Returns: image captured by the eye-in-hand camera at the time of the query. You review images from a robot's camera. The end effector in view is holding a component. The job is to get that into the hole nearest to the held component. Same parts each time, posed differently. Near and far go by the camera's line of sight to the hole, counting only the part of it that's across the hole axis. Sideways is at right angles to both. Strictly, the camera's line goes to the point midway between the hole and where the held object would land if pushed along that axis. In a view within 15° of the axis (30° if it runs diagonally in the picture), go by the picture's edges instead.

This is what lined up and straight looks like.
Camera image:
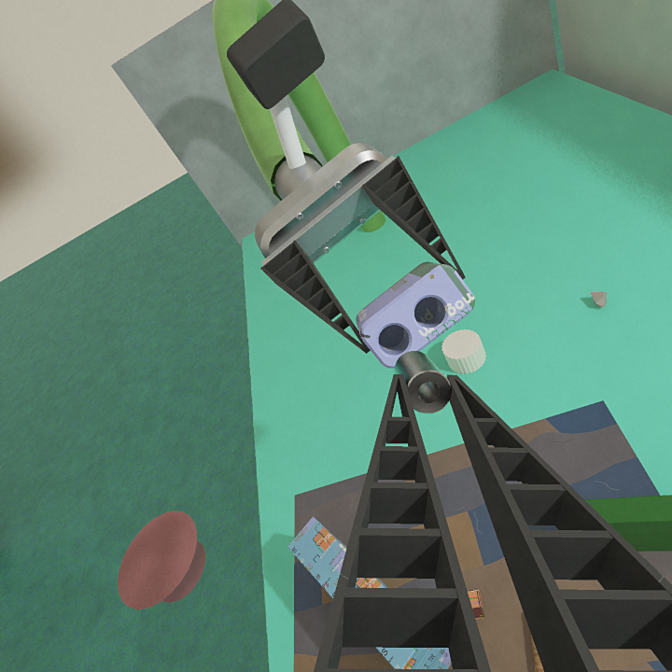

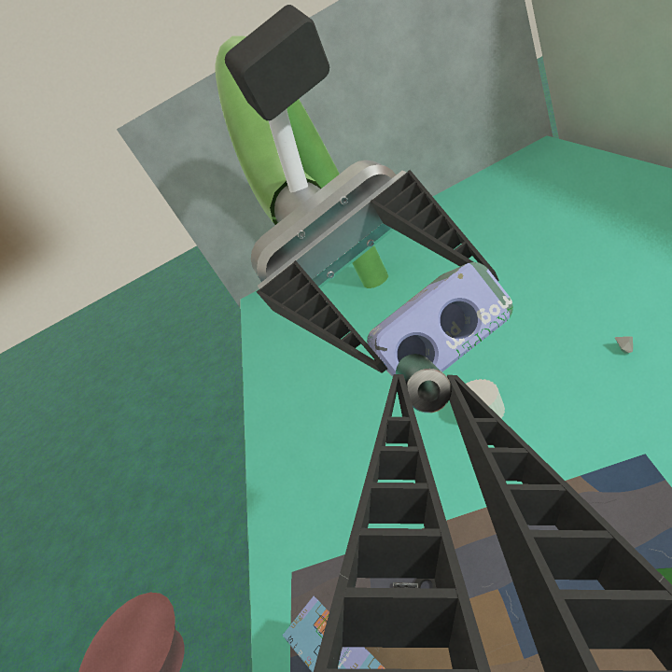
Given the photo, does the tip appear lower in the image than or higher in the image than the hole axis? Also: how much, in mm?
6.6 mm lower
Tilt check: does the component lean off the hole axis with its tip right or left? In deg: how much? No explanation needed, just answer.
1.3 deg right
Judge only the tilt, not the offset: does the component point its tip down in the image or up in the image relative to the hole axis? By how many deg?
5.5 deg up
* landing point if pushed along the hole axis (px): x=409, y=369

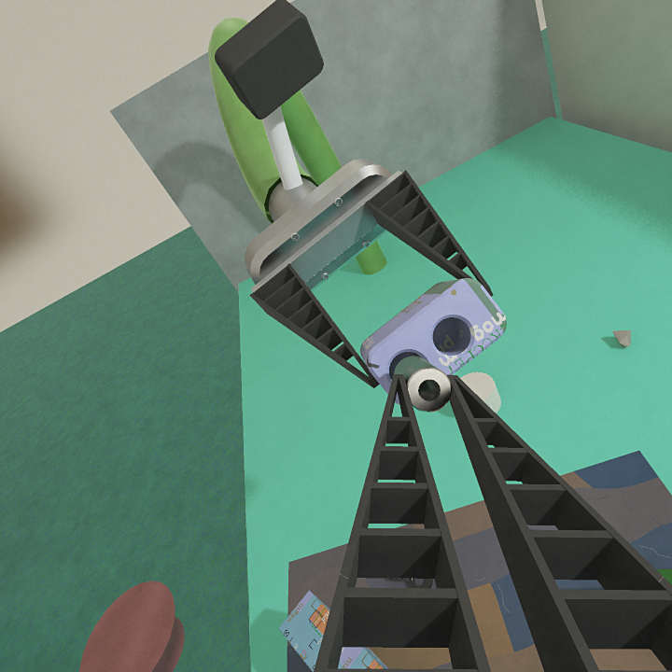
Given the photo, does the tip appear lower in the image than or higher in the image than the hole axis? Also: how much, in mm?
0.0 mm
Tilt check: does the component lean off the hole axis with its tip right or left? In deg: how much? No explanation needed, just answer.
0.3 deg left
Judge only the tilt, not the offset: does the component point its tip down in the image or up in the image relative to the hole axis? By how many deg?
0.4 deg up
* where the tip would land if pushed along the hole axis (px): x=408, y=371

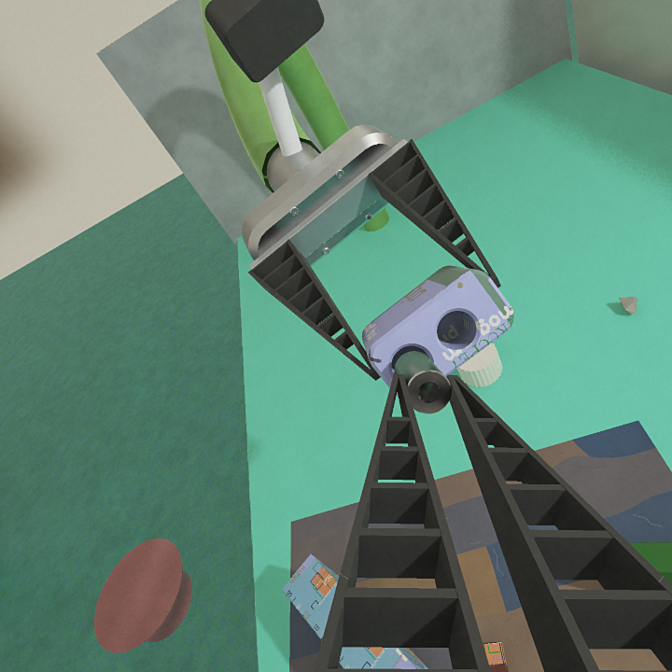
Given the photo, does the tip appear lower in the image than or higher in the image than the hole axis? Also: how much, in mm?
0.1 mm lower
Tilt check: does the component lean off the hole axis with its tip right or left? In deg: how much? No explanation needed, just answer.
0.0 deg
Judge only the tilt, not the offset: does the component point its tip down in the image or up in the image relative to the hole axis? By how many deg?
0.3 deg down
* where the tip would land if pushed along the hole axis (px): x=411, y=366

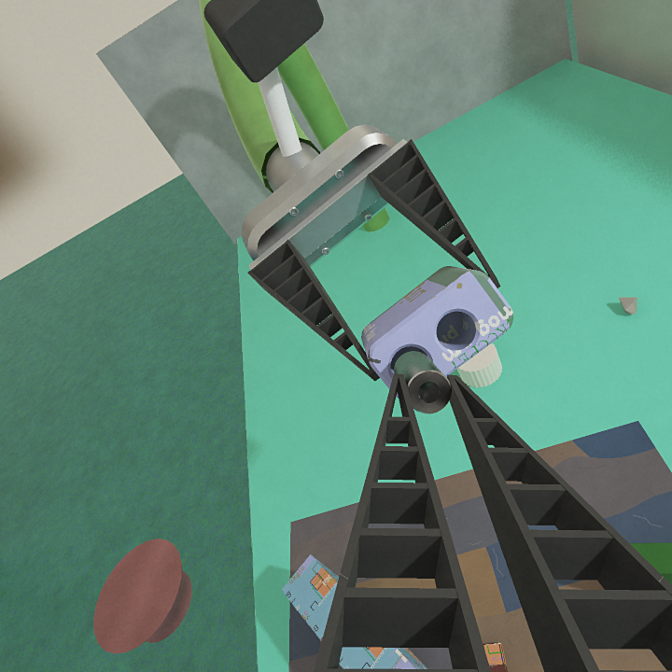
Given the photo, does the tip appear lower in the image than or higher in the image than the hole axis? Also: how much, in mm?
0.1 mm higher
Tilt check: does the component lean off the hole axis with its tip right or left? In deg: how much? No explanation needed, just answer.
0.3 deg left
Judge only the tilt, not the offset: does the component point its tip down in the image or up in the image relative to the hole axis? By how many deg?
0.3 deg down
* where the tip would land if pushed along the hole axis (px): x=410, y=366

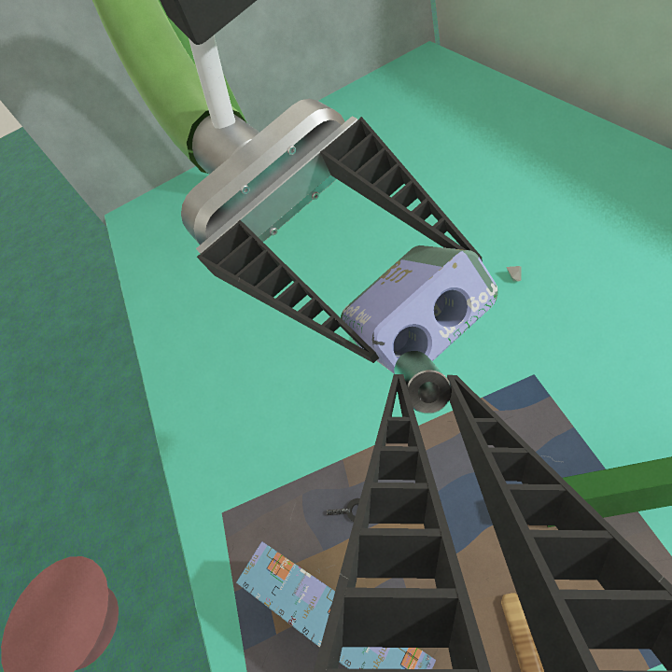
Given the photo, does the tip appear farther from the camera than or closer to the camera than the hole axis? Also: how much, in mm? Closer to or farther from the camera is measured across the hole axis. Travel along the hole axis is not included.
1.0 mm closer
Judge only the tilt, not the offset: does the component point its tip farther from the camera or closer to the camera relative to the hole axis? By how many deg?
15.5 deg farther
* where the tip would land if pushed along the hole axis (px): x=400, y=361

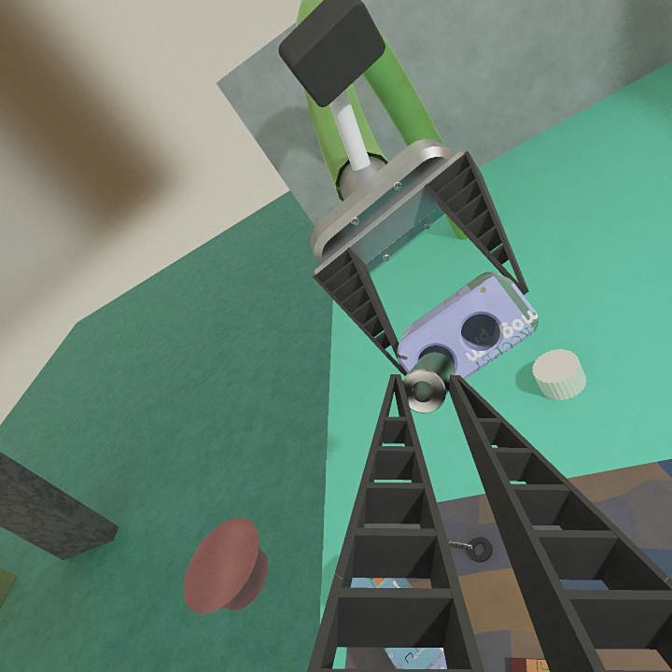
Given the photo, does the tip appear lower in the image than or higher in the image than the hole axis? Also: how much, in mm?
2.1 mm higher
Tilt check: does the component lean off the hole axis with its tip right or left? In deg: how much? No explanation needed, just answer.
7.3 deg right
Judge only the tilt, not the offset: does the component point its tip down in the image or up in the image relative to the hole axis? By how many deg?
0.2 deg down
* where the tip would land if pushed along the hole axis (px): x=435, y=359

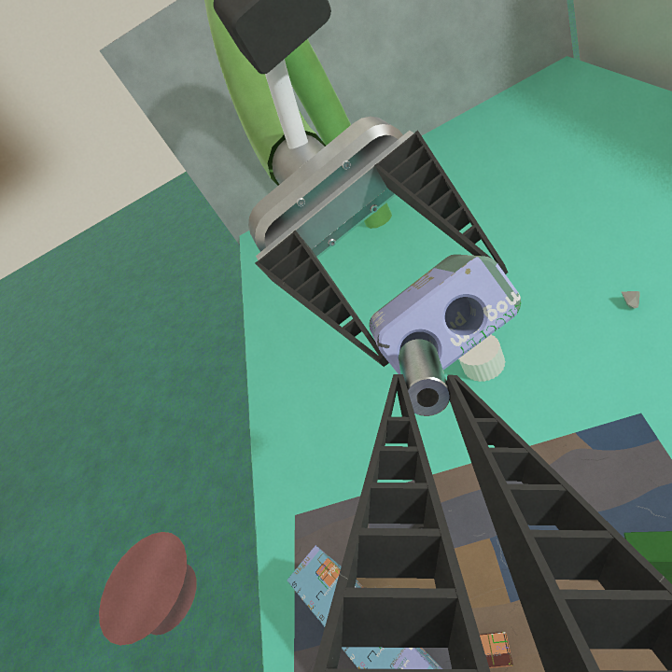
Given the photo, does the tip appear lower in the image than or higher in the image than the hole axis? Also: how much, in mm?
0.0 mm
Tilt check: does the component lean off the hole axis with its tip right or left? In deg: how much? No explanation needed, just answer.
3.4 deg right
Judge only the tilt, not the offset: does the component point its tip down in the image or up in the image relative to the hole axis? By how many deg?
13.8 deg up
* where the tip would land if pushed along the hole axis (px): x=413, y=351
